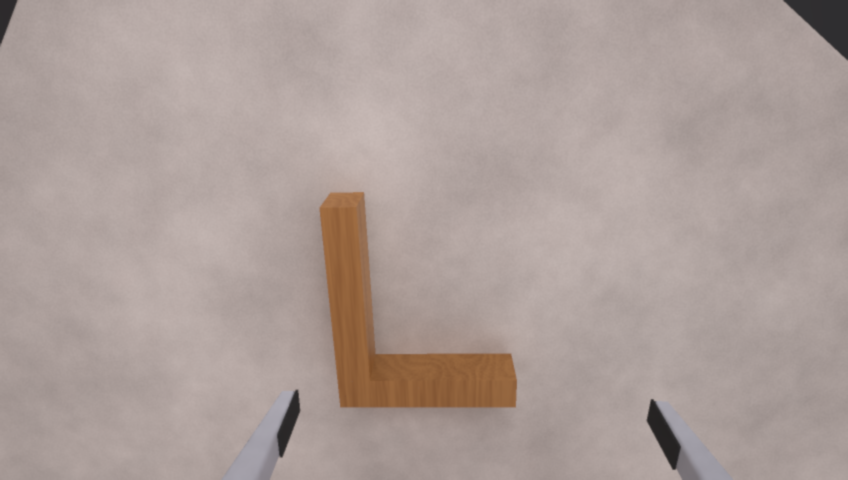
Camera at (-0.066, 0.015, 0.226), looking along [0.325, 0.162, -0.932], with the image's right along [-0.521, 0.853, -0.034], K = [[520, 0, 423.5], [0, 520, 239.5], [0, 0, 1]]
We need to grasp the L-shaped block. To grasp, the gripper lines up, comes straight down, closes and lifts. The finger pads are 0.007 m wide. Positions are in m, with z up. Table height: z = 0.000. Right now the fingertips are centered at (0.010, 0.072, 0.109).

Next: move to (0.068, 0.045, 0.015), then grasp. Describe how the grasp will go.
It's held firmly, and lifts cleanly.

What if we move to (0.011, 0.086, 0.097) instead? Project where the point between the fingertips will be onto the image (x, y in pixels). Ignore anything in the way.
(504, 402)

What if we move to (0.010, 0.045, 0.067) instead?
(398, 289)
